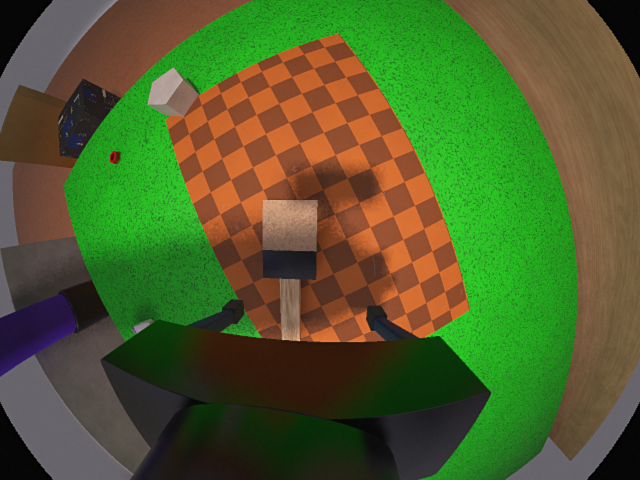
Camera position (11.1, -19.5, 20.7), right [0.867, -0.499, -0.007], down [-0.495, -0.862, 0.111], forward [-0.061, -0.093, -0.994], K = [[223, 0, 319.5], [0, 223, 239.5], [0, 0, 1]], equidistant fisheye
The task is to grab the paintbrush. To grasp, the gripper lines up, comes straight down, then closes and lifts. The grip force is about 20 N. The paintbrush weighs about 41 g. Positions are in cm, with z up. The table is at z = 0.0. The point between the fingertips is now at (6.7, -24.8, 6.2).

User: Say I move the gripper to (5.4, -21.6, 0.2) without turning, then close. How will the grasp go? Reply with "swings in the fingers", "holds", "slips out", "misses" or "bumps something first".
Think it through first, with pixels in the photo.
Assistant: Open fingertips: (236, 262) and (326, 266)
Their height above the table: 0.2 cm
Way in: clear.
The fingers overlap it by 1.1 cm from their tips.
Width at the pads: 4.7 cm
Once gripped, the pads press on it head-on.
Weight: about 41 g
Center of mass: (290, 268), 0.2 cm horizontally from the middle of where it's gripped
The pads can hold that.
Answer: holds

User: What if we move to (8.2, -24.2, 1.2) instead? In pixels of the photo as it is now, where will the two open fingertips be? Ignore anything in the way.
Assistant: (270, 274) and (367, 277)

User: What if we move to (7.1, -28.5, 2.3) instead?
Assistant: (283, 321) and (379, 323)

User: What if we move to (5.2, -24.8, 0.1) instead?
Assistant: (252, 290) and (341, 294)

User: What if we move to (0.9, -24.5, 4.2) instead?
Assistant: (202, 321) and (298, 332)
